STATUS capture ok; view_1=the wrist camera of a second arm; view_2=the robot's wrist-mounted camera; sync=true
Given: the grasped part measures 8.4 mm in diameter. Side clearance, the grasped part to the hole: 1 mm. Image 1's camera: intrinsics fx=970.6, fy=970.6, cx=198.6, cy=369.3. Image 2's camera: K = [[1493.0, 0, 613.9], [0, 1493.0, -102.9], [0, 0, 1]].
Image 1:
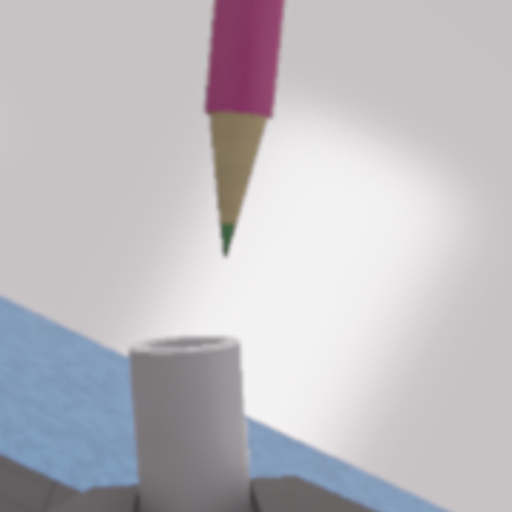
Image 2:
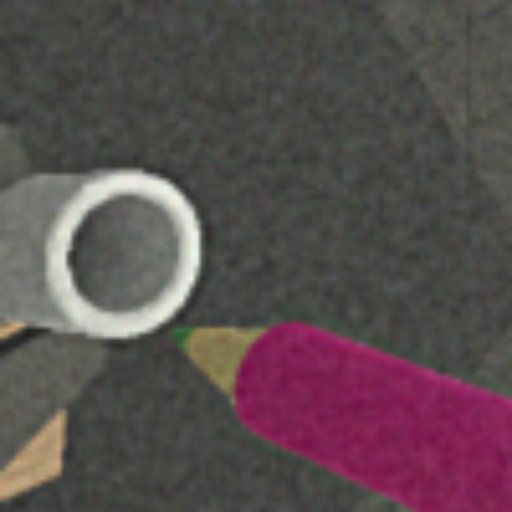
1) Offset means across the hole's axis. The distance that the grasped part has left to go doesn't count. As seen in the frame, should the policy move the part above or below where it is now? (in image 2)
Above

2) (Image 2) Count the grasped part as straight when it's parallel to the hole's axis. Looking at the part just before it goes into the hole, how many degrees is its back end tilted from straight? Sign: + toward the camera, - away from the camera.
-4°

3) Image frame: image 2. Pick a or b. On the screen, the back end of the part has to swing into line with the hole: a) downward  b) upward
b
